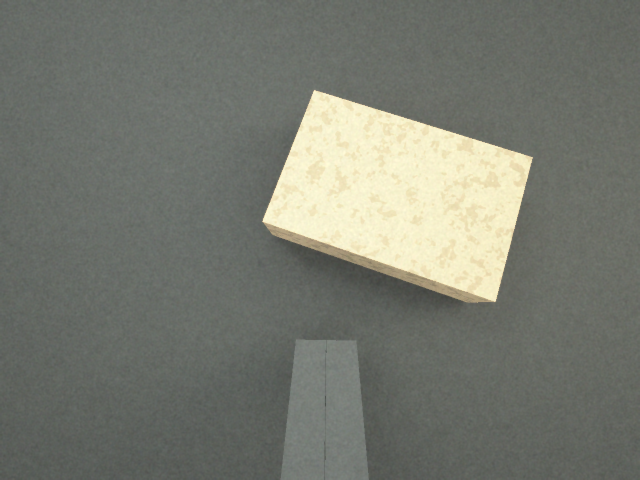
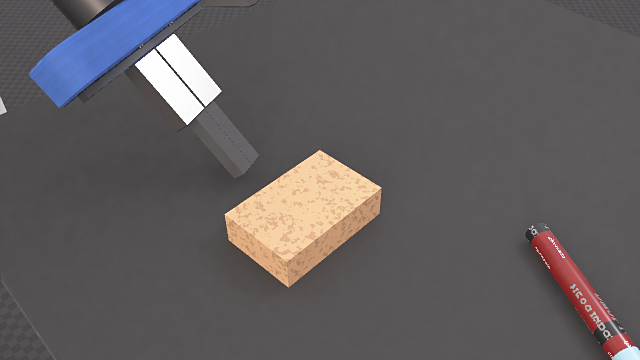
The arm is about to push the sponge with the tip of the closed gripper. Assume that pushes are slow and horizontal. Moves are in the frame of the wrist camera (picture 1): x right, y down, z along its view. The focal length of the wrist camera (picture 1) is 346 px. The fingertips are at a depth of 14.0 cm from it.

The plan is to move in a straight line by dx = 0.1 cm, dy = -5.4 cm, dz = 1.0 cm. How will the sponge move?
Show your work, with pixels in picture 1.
The push goes from (326, 350) to (327, 217).
In picture 1, it goes mostly up.
The center of mass is at (392, 199).
The push's line passes left of the center of mass.
Pushing up, left of the center of mass, turns it clockwise.
Answer: It slides, and turns clockwise by about 20° (seen from above).

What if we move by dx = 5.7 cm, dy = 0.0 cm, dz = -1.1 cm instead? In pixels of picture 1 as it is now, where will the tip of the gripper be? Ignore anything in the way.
(480, 359)

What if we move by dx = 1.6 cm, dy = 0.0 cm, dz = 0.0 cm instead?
(365, 350)

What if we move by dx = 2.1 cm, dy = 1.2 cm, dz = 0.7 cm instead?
(374, 374)
